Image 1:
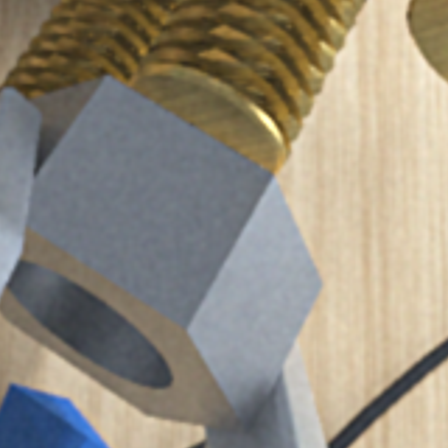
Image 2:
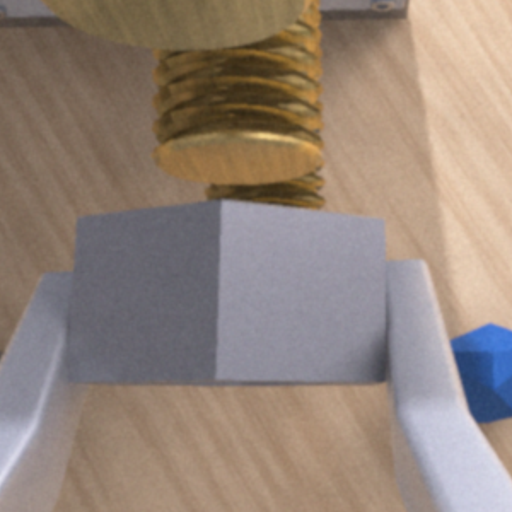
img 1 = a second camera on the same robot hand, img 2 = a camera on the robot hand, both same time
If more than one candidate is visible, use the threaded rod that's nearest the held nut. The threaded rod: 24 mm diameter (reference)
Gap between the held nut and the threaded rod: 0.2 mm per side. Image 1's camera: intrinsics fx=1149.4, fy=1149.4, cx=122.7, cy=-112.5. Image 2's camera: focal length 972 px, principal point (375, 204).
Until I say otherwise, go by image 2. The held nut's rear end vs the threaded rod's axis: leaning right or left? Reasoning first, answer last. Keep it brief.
Leading end at (240, 231)
20 mm back along its center line: (236, 380)
If it were straight, that would be at (242, 380)
The difference has a component of 5.7 px left
At about 7.64 px/mm, that's 5.7 / 7.64 = 0.7 mm
Its rear end leans asin(0.7 / 20) = 2° that way, so its leading end points right
=> left
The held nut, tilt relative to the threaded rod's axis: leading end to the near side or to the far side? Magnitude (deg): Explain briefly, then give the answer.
If it were straight, the held nut would be seen about 79° from end-on
It's seen about 80° from end-on
Its rear end leans 80 - 79 = 1° to the far side, so its leading end points to the near side
=> 1 degree to the near side
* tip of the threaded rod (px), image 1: (201, 128)
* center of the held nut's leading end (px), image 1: (170, 187)
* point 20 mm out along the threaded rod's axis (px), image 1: (129, 257)
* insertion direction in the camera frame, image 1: [0.48, -0.68, 0.56]
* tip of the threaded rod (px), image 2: (238, 165)
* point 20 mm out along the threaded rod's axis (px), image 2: (240, 309)
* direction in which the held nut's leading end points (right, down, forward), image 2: [0.00, -0.98, 0.20]
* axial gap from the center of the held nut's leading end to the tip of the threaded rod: 9.3 mm
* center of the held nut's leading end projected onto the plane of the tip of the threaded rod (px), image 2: (239, 165)
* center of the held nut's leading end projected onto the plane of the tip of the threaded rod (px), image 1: (202, 129)
